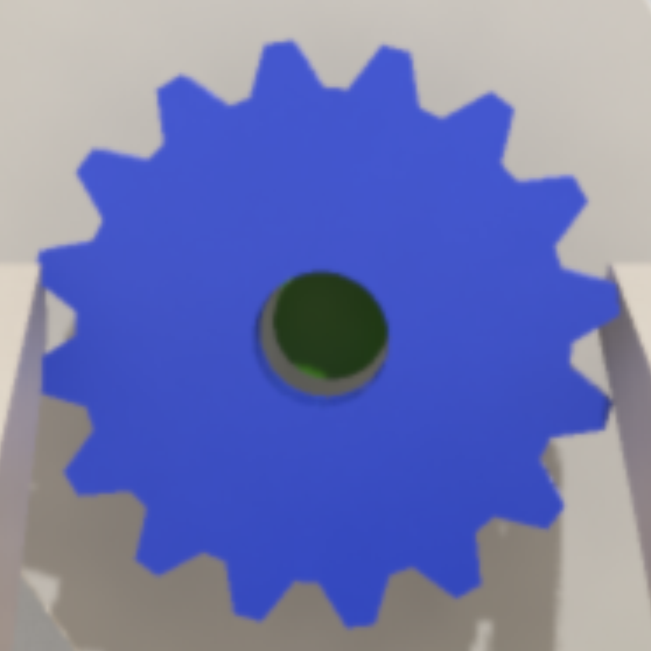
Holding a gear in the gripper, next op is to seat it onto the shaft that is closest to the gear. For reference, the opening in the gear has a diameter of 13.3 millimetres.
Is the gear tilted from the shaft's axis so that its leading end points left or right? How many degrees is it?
3° right
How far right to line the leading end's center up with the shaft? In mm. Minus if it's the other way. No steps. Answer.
0.7
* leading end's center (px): (325, 331)
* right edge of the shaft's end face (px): (389, 322)
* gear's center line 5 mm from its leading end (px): (322, 337)
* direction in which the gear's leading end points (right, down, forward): [0.10, -0.12, 0.99]
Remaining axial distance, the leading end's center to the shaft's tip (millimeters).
Unclear from nearly end-on: about 1 to 19 mm. A look from the side would help.
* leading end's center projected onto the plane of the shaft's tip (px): (325, 326)
